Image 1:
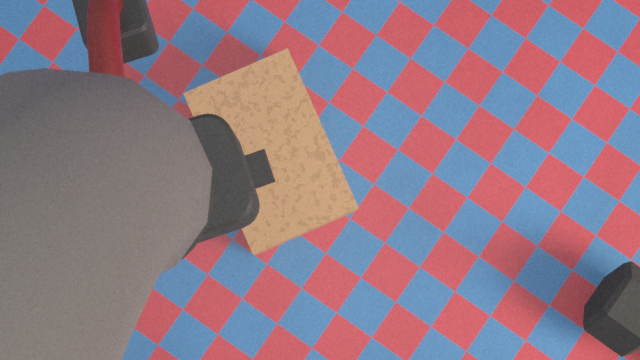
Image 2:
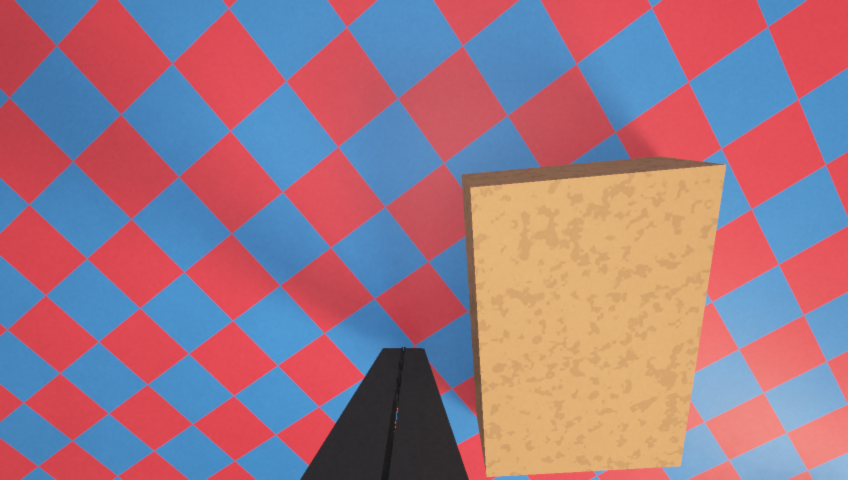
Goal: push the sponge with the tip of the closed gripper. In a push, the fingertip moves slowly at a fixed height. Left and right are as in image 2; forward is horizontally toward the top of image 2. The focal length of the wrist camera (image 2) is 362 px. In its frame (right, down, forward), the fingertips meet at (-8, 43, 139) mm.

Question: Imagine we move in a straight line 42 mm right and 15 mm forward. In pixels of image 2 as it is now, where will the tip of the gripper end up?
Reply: (516, 319)

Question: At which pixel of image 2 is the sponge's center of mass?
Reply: (571, 320)

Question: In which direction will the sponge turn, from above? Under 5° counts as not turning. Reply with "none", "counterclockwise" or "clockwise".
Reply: none

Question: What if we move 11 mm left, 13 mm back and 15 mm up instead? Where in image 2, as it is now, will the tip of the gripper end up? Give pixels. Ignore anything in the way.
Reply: (369, 411)

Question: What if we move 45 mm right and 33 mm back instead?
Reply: (514, 423)
